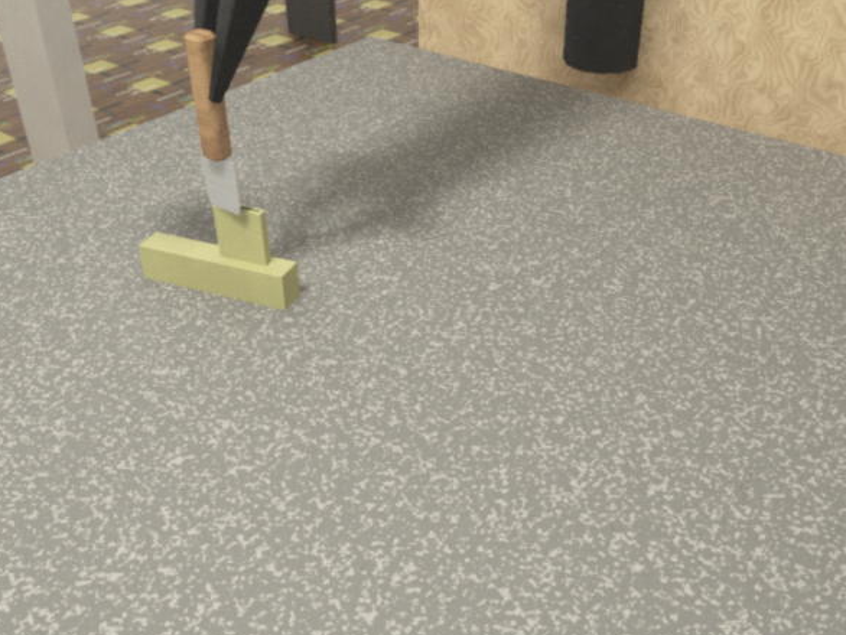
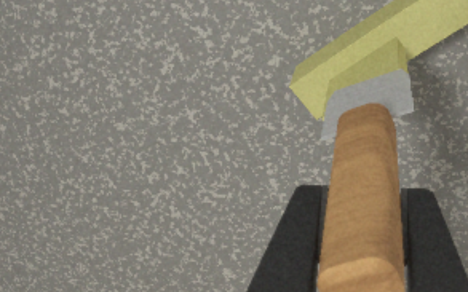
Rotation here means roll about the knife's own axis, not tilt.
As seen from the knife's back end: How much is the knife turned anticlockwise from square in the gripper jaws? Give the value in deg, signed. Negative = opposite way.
22

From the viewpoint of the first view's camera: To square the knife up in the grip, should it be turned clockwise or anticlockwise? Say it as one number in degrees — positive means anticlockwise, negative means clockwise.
-22

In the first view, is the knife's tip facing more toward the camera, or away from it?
Away

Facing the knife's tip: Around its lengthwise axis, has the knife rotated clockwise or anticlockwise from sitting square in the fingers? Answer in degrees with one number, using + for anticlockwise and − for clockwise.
-22
